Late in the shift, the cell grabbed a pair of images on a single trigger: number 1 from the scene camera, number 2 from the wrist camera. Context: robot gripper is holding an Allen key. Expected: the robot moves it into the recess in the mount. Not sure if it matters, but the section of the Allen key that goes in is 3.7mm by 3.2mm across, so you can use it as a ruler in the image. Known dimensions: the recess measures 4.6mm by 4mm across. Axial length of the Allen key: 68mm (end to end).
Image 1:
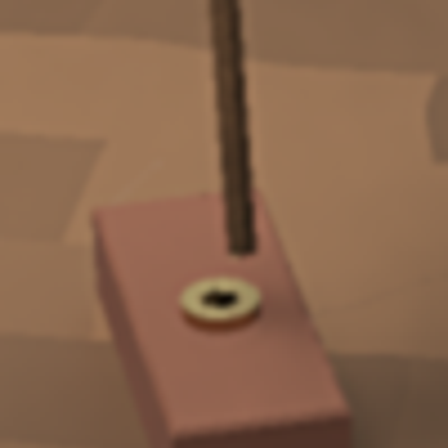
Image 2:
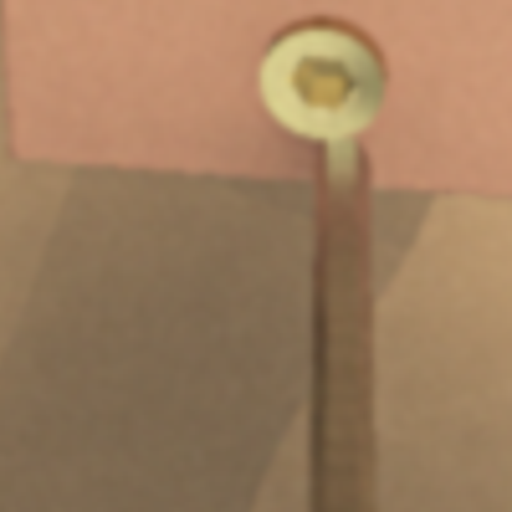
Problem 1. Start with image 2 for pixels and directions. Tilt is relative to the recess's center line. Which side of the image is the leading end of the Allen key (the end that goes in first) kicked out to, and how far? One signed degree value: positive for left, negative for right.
8°

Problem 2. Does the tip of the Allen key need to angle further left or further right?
Further right

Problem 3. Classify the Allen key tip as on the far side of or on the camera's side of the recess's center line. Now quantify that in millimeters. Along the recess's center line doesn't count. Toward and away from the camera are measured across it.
2 mm to the far side

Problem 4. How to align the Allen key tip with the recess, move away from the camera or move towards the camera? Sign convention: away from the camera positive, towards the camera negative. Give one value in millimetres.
-2

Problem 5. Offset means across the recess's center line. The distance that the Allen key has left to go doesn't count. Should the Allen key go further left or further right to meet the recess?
left

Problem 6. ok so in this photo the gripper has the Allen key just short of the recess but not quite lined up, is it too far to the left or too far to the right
too far to the right

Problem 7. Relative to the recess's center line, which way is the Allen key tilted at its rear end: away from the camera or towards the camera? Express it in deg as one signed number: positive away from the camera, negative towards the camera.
-2

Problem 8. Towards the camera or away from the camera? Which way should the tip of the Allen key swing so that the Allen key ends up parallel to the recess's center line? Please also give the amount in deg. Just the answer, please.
2 deg towards
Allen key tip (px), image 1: [242, 252]
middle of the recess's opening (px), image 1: [220, 298]
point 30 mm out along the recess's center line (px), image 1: [210, 53]
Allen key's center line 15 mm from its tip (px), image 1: [232, 124]
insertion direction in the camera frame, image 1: [0.06, 0.83, 0.56]
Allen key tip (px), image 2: [342, 156]
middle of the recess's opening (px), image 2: [322, 85]
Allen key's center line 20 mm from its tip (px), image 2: [342, 335]
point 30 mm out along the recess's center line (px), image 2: [246, 350]
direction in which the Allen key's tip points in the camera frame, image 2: [0.00, -0.37, 0.93]
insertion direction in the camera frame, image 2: [0.14, -0.37, 0.92]
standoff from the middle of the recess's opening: 4 mm
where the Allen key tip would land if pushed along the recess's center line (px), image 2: [351, 123]
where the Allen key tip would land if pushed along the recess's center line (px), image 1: [243, 286]

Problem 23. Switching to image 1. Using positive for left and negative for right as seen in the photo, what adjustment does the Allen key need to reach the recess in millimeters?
+3 mm

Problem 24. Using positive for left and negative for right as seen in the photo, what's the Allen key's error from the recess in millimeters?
-3 mm
